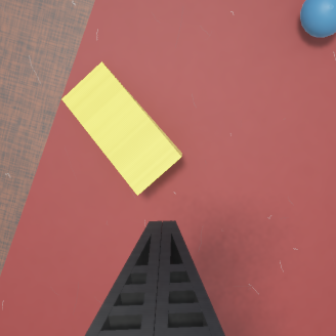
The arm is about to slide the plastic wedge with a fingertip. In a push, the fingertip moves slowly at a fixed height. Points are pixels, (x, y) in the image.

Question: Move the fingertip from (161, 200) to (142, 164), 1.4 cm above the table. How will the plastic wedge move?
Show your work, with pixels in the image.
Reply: In the image, it goes mostly up.
The center of mass is at (132, 139).
The push's line passes through the center of mass.
Pushing up, through the center of mass, slides it with almost no turn.
Answer: It slides along with almost no turn.
